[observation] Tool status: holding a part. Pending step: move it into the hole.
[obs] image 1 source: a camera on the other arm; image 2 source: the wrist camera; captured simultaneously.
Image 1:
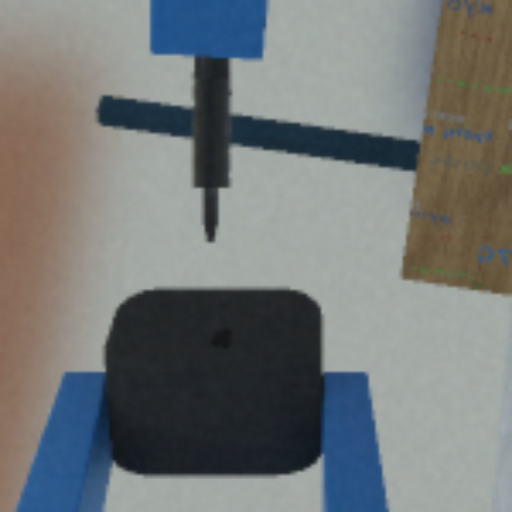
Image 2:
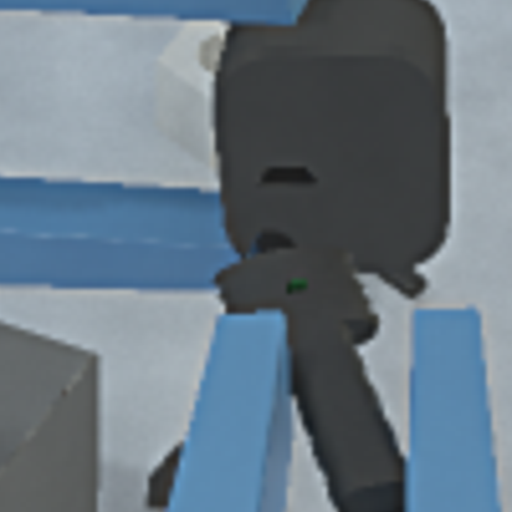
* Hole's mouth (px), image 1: (221, 337)
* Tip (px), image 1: (210, 242)
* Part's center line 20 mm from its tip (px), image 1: (212, 78)
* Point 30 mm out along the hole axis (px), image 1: (214, 110)
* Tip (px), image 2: (267, 233)
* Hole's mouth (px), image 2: (286, 176)
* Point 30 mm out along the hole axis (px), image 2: (261, 333)
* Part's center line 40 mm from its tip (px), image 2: (367, 476)
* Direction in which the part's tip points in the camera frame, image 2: [-0.31, -0.46, 0.83]
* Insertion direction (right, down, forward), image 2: [-0.02, -0.47, 0.88]
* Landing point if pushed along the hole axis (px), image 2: (278, 168)
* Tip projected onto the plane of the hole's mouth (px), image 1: (214, 340)
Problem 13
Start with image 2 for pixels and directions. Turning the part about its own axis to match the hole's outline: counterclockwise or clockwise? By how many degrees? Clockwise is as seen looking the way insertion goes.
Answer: 0°
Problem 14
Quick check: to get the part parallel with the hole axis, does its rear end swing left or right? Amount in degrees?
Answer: Left, 17°
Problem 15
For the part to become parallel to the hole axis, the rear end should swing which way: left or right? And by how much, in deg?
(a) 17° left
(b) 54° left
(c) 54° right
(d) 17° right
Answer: a
